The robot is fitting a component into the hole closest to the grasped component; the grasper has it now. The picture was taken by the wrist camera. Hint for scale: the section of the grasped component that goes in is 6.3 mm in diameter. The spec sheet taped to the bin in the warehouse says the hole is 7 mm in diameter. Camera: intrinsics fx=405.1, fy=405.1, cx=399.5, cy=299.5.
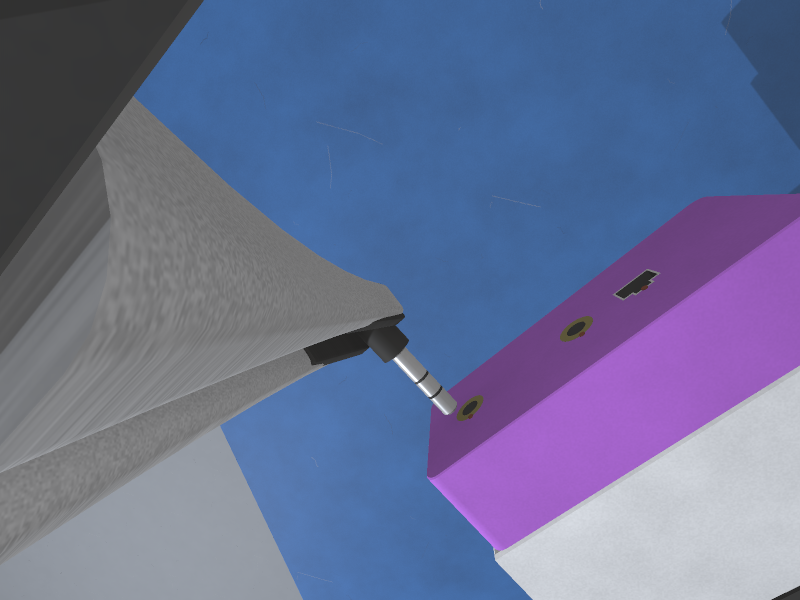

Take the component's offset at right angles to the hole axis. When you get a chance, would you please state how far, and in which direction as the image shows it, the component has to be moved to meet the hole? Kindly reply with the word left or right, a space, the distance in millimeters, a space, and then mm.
right 5.2 mm
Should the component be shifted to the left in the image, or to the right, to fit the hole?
It should be shifted to the right.
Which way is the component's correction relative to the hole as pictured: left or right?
Right
